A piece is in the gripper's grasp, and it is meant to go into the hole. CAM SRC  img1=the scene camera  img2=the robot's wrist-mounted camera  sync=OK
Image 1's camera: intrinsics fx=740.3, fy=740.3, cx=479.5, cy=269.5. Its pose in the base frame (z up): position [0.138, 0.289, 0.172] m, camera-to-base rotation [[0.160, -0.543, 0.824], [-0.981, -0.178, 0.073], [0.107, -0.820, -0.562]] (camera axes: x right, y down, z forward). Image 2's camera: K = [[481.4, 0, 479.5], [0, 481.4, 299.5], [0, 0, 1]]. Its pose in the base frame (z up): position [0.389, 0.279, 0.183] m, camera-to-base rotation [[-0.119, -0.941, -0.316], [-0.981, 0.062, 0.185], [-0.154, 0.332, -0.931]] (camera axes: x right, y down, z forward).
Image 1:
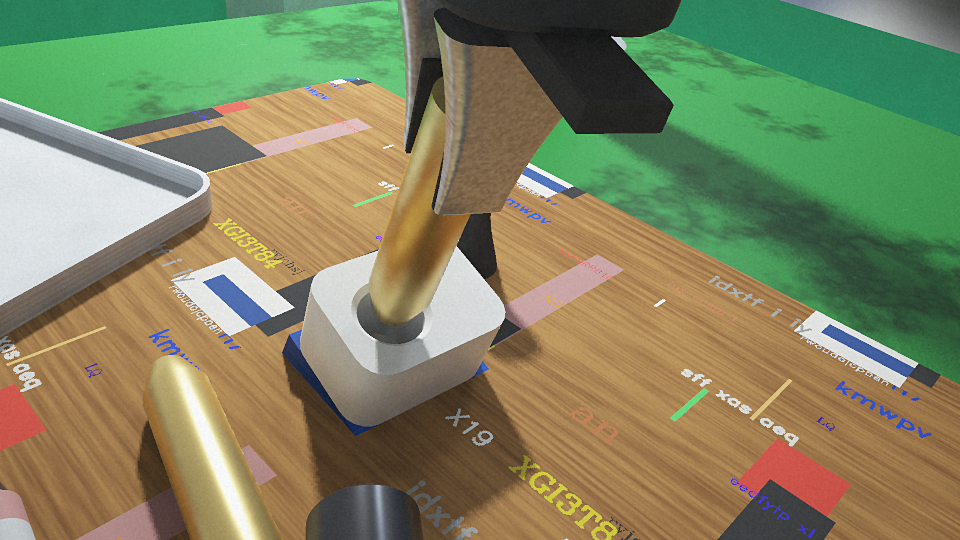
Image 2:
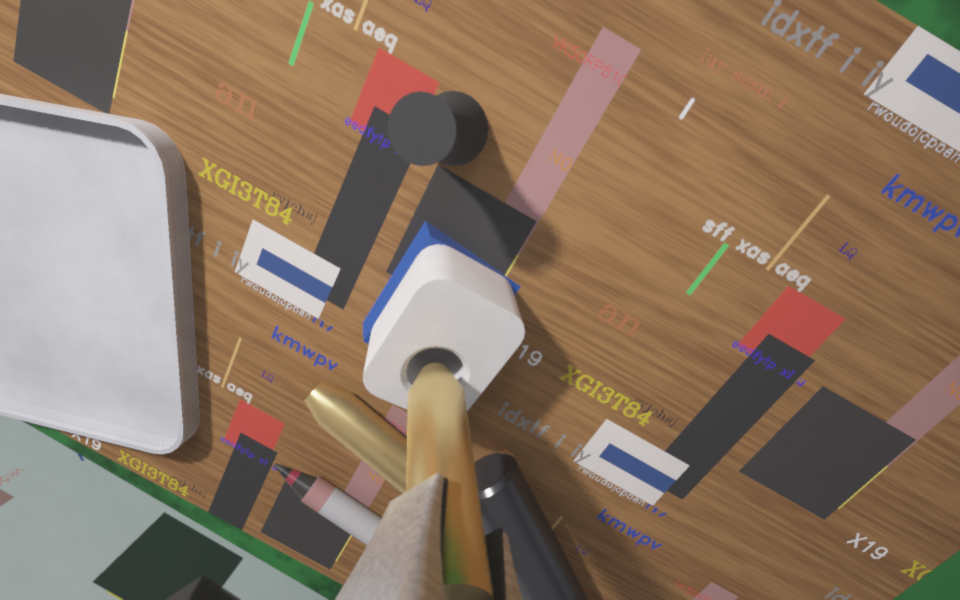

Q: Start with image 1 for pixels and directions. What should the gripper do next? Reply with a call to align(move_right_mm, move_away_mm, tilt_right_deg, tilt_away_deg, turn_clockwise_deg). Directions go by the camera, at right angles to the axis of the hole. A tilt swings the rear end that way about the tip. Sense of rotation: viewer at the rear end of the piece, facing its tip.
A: align(0.2, 0.0, -2, 1, 0)
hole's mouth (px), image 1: (392, 311)
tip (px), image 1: (392, 310)
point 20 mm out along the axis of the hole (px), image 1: (407, 268)
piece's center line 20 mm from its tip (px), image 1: (408, 269)
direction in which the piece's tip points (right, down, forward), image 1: [-0.31, 0.62, 0.72]
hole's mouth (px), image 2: (435, 375)
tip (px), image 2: (434, 375)
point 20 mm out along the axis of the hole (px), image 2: (436, 413)
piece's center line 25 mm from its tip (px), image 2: (438, 425)
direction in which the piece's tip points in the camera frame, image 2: [-0.12, -0.49, 0.86]
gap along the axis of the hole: 0 mm
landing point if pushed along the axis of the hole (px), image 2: (434, 375)
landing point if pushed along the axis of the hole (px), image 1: (392, 311)
